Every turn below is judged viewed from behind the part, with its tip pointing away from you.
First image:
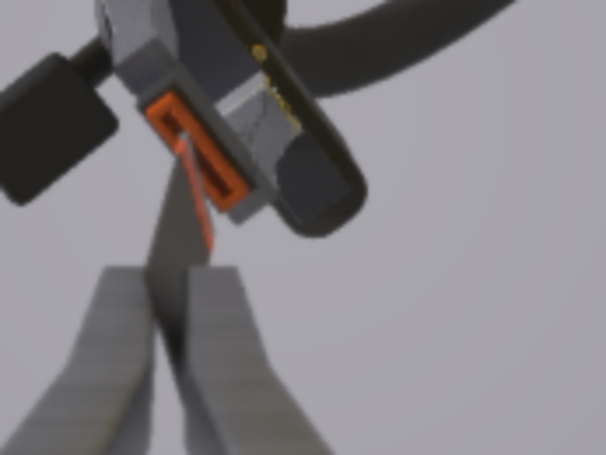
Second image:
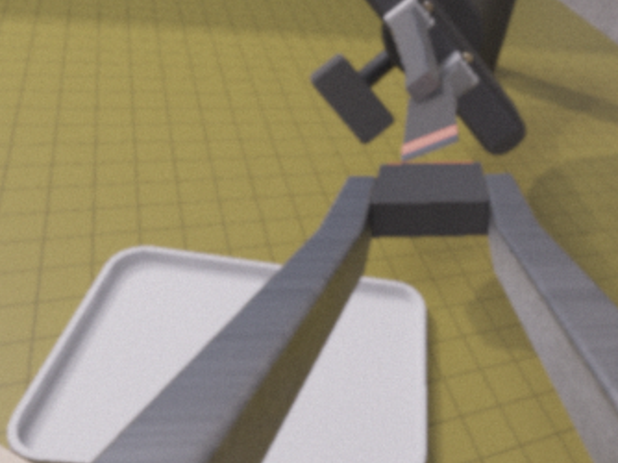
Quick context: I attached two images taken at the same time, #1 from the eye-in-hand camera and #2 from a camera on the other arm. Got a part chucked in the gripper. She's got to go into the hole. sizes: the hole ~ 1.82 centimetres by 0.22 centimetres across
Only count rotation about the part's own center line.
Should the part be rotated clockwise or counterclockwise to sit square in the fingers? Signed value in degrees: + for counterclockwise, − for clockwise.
-15
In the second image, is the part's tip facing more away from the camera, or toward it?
toward
